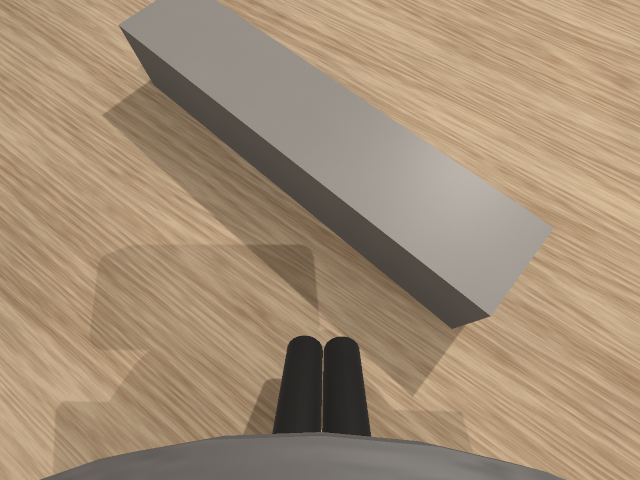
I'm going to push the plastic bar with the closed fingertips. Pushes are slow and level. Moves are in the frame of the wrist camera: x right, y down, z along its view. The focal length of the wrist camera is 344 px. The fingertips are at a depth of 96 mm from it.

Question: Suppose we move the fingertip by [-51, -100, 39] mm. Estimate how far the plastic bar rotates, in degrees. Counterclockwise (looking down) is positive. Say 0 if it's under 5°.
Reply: -11

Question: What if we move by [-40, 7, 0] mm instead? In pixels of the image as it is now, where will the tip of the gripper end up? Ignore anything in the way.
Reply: [180, 376]

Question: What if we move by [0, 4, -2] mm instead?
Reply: [323, 367]

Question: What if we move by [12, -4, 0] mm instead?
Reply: [365, 336]
